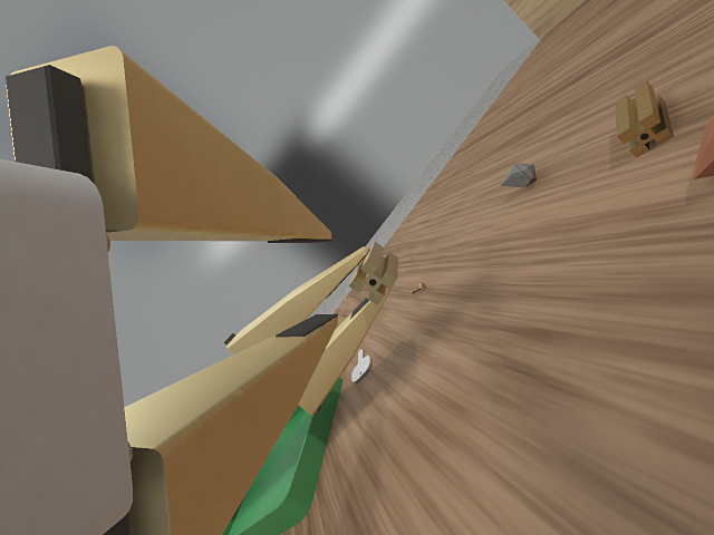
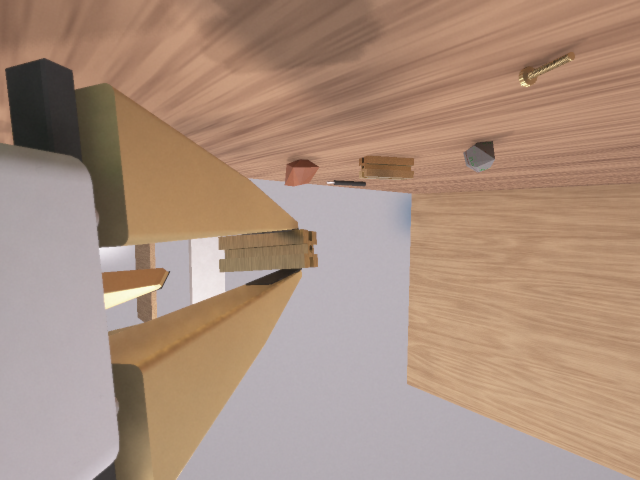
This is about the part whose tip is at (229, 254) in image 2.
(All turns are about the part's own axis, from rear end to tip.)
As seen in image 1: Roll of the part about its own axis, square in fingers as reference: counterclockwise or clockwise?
counterclockwise
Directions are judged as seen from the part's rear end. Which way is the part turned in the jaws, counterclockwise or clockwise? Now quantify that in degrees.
clockwise, 7°
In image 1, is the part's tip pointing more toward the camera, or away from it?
toward
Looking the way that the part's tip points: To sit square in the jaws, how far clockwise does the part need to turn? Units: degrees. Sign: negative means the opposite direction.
-7
